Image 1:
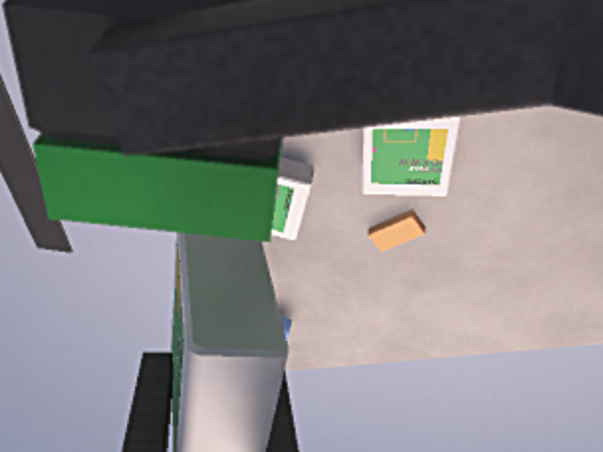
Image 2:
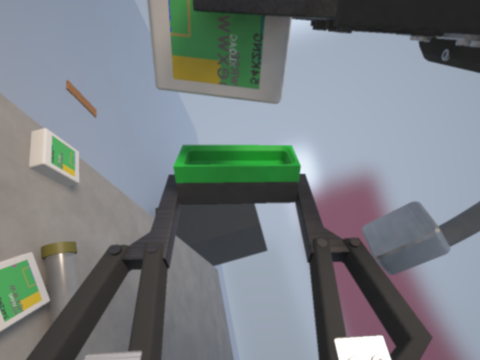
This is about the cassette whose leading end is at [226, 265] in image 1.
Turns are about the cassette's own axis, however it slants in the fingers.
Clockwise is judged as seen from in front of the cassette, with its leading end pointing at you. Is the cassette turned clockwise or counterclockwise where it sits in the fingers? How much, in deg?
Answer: Counterclockwise, 5 degrees

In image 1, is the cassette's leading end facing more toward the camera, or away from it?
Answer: Toward
